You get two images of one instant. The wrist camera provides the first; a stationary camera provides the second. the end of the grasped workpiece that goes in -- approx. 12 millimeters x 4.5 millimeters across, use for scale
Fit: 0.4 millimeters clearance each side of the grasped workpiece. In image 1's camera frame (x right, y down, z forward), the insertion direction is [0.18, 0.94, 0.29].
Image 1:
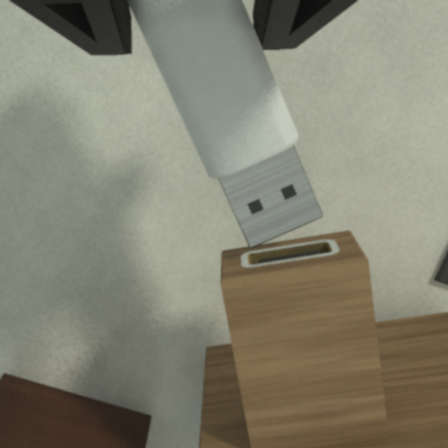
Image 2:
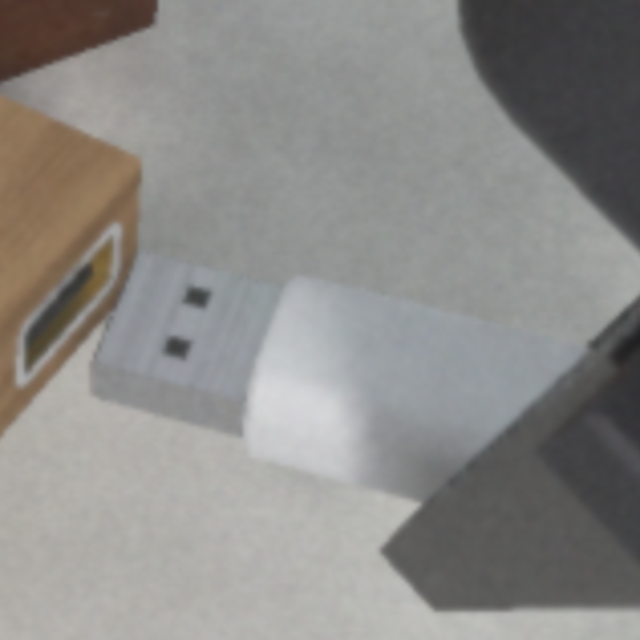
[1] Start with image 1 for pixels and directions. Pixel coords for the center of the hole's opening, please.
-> (288, 253)

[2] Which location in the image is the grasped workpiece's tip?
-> (285, 229)

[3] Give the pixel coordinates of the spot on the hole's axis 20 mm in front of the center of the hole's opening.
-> (269, 125)

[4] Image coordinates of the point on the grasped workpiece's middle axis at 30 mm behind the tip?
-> (203, 42)

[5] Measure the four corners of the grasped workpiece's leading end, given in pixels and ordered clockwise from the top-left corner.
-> (247, 240), (319, 209), (324, 217), (249, 249)

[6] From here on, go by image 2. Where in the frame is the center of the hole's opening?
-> (68, 304)

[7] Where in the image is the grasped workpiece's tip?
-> (114, 322)

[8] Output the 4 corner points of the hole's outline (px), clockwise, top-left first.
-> (113, 231), (111, 278), (23, 377), (24, 330)

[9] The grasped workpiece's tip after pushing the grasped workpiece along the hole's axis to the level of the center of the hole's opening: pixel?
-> (69, 300)

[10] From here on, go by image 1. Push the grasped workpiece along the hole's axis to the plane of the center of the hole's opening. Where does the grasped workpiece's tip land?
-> (288, 254)

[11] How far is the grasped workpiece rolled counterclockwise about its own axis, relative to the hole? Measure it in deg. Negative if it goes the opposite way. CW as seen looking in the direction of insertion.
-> 3.0

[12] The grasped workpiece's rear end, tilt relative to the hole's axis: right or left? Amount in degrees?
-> left, 14.2°

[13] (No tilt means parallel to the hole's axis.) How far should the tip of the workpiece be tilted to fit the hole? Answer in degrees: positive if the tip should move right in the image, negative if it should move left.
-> -14.2°

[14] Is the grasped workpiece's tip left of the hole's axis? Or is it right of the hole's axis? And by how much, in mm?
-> 0.0 mm
